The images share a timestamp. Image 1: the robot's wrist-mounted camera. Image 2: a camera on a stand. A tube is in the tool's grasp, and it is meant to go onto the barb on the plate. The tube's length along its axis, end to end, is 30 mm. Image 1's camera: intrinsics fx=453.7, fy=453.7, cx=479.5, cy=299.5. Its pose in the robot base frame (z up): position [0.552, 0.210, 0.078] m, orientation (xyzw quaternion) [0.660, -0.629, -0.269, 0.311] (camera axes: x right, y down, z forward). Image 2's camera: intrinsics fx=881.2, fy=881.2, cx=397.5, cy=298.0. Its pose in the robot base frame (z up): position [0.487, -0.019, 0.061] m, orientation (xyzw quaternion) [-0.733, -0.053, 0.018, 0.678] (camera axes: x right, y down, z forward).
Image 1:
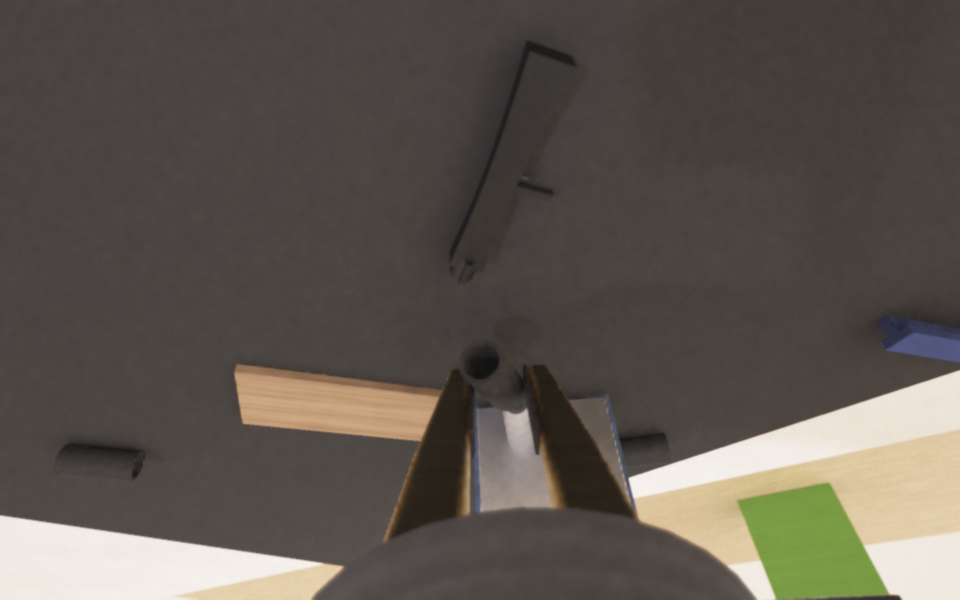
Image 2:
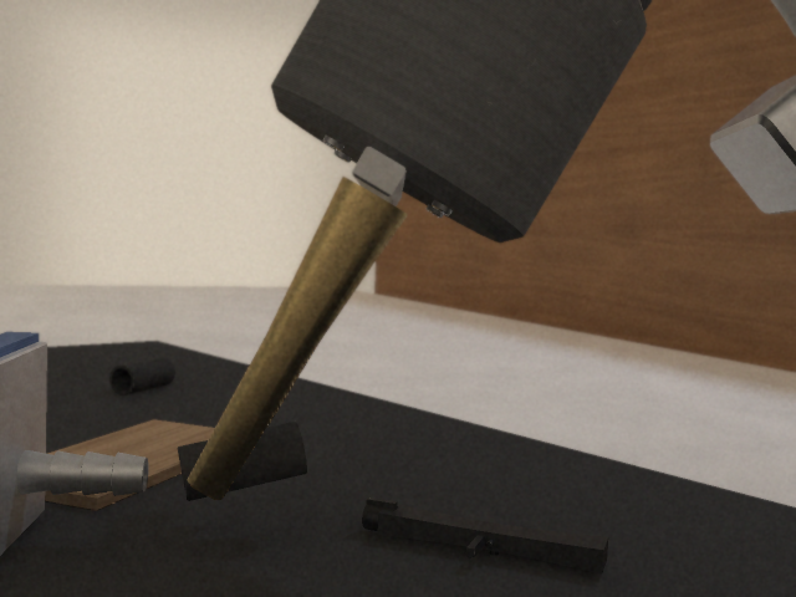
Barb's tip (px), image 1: (515,403)
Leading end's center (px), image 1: (507,391)
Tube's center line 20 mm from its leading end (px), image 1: (491,372)
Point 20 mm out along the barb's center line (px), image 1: (511,374)
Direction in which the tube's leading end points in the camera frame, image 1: [0.30, 0.46, 0.84]
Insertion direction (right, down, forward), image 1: [0.13, 0.65, 0.75]
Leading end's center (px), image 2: (182,474)
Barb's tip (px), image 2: (145,474)
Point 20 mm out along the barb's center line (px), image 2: (228,476)
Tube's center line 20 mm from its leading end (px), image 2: (261,456)
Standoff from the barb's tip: 8.5 mm
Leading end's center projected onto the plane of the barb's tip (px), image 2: (147,473)
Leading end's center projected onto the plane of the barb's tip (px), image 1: (509,403)

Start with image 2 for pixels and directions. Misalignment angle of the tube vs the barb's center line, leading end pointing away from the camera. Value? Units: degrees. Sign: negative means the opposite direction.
-8

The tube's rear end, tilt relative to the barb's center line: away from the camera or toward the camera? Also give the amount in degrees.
8° away

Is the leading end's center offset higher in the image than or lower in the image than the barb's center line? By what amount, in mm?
0.3 mm higher

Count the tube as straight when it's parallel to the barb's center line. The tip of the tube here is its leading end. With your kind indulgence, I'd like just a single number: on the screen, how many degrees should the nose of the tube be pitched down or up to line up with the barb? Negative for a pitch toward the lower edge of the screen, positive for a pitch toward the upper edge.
+14°

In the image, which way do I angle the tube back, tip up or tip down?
Tip up

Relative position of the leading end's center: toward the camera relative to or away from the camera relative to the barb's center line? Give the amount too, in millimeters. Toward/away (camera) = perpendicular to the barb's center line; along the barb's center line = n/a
2.3 mm away
